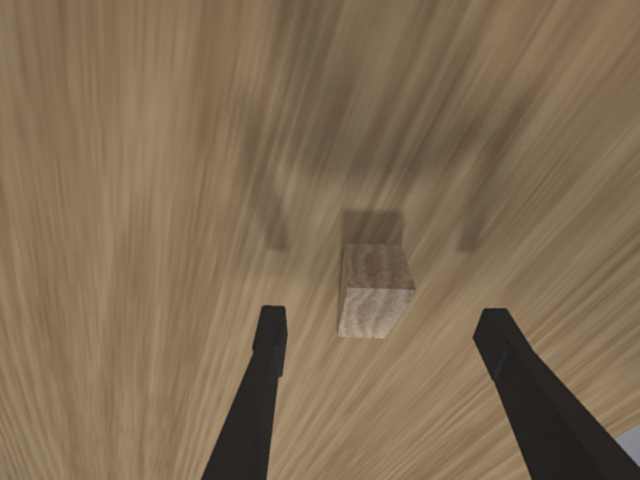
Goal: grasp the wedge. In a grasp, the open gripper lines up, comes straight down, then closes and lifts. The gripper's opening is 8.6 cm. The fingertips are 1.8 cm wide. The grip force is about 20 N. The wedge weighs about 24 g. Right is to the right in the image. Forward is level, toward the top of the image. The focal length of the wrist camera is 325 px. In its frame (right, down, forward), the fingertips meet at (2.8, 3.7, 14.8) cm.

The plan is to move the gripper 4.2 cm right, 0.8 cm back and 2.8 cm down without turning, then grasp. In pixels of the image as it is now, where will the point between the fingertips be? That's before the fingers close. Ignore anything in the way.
(450, 293)

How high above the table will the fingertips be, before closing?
1.0 cm

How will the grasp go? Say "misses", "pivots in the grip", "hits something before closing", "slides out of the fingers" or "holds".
hits something before closing
